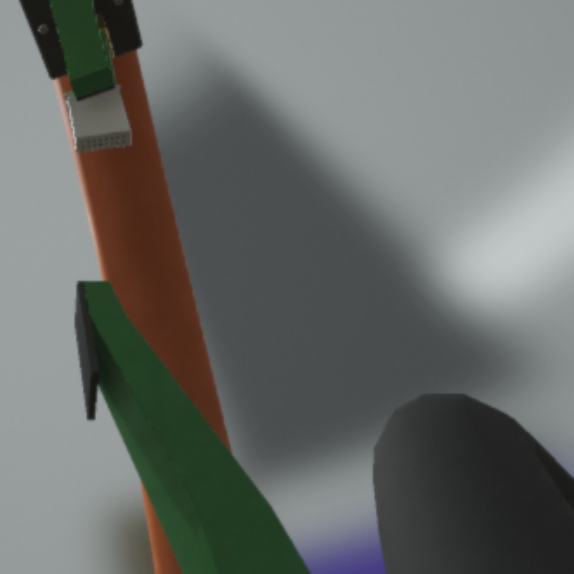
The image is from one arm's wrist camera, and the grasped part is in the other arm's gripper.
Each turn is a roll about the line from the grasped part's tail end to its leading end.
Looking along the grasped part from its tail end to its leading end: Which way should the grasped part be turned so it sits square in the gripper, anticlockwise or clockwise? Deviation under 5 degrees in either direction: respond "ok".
clockwise

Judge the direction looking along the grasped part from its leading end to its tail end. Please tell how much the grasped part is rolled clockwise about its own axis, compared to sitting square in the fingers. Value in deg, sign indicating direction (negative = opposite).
13.4

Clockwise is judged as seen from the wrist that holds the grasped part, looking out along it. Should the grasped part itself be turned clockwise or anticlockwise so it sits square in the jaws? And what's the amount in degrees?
clockwise, 13.4 degrees
